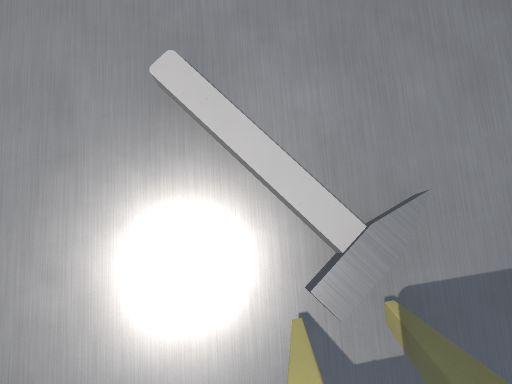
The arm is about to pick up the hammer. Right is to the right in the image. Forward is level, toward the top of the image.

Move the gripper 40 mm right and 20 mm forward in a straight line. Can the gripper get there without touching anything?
No.
